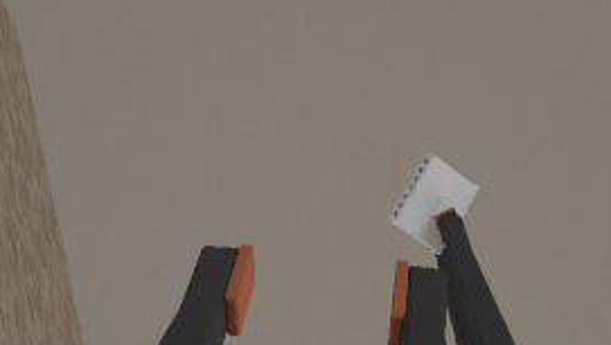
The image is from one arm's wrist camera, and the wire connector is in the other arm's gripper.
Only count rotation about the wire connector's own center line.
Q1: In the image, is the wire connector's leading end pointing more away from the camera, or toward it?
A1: Toward

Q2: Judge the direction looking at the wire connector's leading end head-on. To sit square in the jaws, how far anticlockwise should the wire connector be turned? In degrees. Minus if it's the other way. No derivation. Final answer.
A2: -17

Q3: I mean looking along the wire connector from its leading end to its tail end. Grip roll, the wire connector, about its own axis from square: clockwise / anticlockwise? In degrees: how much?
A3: 17° anticlockwise

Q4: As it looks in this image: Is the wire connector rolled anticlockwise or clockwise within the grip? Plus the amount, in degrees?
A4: 17° anticlockwise
